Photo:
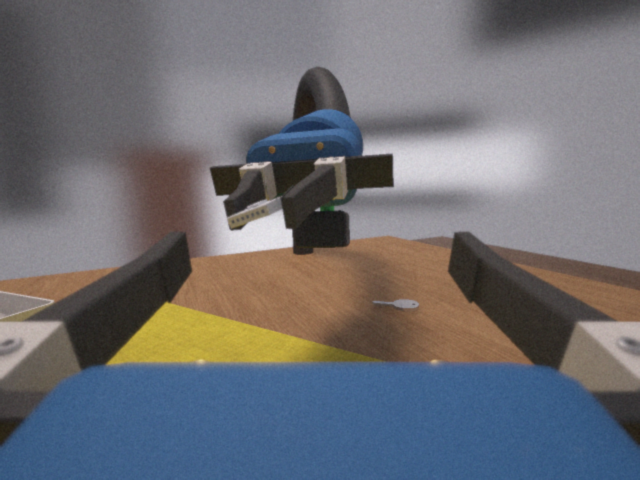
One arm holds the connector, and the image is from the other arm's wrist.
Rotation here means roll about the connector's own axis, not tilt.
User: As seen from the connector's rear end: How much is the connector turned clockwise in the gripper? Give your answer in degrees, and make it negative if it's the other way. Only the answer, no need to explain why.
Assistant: 17
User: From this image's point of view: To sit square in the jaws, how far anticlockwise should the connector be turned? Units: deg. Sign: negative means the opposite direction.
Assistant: -17
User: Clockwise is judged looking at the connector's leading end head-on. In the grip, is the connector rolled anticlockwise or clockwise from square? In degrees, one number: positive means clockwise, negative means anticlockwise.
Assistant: -17
